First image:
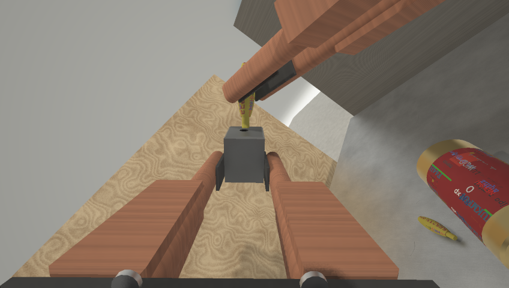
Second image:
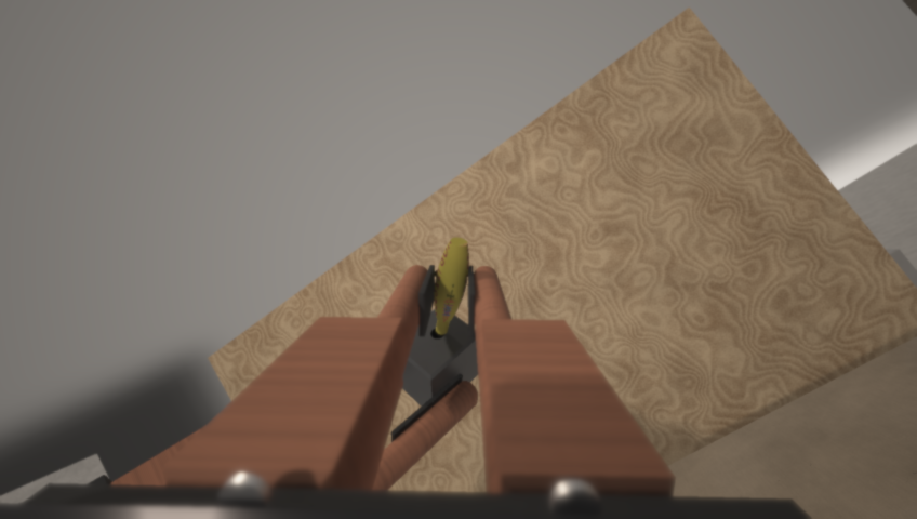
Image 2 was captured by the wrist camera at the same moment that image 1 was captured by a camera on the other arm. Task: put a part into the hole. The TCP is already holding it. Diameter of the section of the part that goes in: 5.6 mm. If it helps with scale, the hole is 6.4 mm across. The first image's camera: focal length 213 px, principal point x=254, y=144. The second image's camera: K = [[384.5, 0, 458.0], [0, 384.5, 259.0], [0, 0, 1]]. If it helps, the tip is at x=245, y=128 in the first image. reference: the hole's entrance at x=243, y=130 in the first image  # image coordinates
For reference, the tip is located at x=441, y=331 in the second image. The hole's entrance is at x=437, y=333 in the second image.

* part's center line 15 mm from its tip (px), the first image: x=245, y=108
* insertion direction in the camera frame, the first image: [-0.02, 0.95, 0.30]
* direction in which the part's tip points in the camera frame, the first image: [-0.02, 1.00, 0.06]
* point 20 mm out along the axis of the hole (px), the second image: x=436, y=304
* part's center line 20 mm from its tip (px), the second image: x=448, y=296
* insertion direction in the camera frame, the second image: [0.00, 0.76, 0.65]
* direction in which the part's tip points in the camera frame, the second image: [-0.17, 0.85, 0.50]
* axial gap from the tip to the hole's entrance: 1.4 mm
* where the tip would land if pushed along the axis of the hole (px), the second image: x=441, y=332
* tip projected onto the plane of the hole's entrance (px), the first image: x=245, y=129
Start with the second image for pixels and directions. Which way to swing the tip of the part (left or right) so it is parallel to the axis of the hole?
right
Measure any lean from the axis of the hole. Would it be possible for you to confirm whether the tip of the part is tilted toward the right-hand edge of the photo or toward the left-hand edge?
It is tilted toward the left-hand edge.
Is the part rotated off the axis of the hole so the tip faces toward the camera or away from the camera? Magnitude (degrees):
toward, 9°
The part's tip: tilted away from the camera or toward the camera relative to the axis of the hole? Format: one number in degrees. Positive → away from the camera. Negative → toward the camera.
-9
